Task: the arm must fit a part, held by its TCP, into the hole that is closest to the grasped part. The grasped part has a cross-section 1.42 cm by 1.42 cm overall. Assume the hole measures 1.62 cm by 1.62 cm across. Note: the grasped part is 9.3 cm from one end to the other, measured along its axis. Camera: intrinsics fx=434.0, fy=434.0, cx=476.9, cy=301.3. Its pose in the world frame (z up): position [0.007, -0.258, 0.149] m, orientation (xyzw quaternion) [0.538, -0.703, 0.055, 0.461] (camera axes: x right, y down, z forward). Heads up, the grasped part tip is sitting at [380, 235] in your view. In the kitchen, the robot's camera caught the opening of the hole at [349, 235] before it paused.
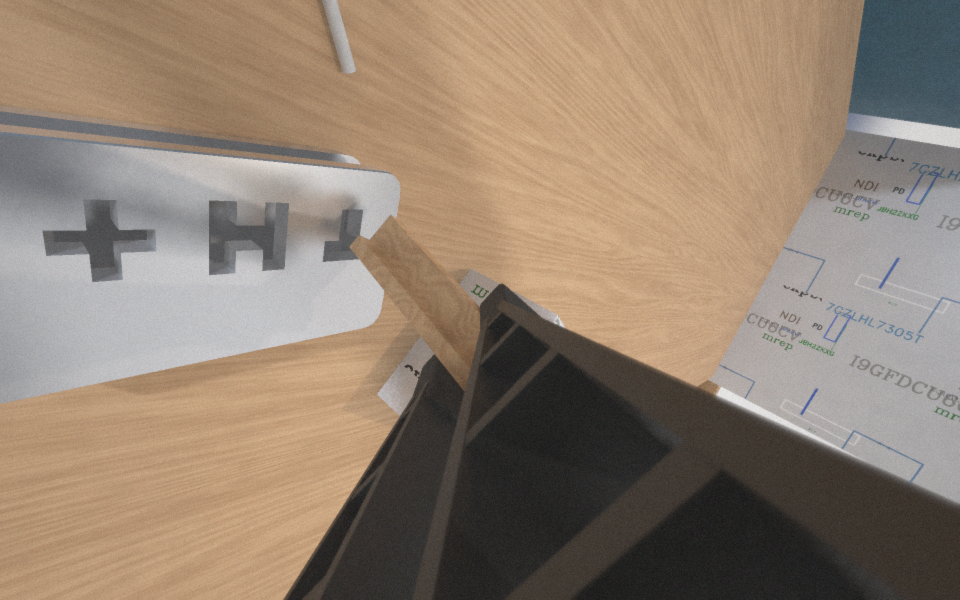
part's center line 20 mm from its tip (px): [417, 279]
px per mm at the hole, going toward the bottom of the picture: 3.3
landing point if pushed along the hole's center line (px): [362, 225]
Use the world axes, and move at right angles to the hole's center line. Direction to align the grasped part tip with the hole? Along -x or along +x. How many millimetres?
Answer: 2 mm -x
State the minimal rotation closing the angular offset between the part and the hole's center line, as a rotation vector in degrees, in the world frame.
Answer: [5, 17, 0]
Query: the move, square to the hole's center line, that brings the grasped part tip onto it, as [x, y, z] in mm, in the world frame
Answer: [-1.7, 4.8, 0.0]
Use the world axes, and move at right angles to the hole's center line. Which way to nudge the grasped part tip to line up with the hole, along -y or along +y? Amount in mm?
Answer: 5 mm +y
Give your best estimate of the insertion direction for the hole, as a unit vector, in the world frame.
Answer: [0.00, 0.00, -1.00]
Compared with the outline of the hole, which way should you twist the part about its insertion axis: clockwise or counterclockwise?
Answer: Twist it counterclockwise.
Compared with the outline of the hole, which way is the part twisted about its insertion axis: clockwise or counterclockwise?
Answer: It's twisted clockwise.
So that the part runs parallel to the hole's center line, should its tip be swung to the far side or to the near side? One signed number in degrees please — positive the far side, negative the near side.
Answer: 9
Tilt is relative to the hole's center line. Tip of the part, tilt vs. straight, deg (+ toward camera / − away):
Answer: 9°
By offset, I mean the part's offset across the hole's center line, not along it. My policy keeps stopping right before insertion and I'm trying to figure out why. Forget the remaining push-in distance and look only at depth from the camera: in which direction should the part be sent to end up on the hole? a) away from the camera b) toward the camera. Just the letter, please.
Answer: b
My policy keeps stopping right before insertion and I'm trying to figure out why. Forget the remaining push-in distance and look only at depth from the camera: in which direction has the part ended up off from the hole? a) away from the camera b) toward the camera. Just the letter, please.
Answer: a
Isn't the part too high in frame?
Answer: Yes
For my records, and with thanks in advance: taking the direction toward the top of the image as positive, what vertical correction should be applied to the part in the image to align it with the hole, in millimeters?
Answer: -5 mm
